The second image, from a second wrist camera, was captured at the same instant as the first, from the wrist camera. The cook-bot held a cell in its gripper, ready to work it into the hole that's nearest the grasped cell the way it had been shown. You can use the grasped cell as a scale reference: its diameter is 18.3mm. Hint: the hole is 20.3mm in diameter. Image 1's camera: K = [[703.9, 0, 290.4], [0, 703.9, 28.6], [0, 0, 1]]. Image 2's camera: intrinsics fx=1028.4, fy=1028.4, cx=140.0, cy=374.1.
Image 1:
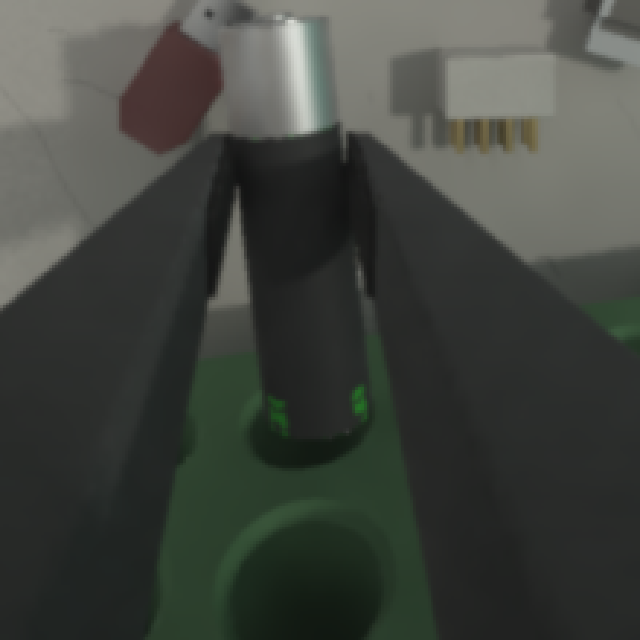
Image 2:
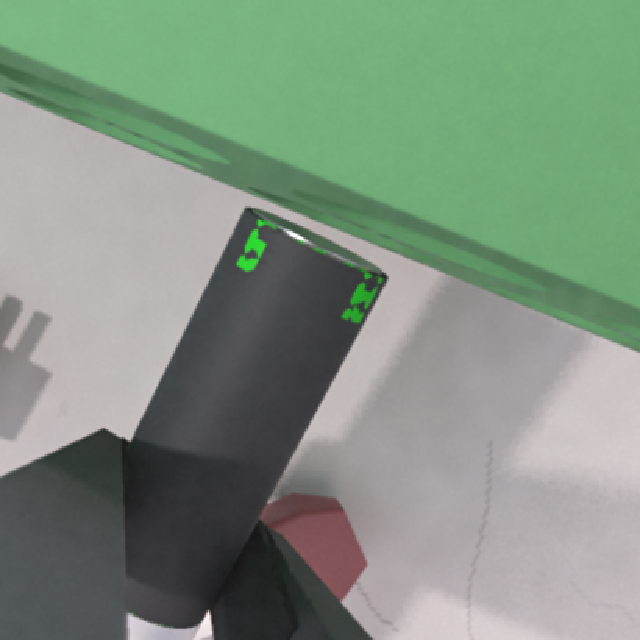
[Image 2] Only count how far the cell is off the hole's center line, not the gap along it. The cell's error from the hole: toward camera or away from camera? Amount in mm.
Toward camera, 2.3 mm.

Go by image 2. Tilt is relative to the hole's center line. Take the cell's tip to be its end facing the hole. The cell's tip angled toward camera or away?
toward

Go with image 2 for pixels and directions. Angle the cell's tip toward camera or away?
away

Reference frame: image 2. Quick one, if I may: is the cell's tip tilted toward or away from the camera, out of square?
Toward

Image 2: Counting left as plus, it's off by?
2.1 mm

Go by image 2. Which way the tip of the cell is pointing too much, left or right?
It points too much to the right.
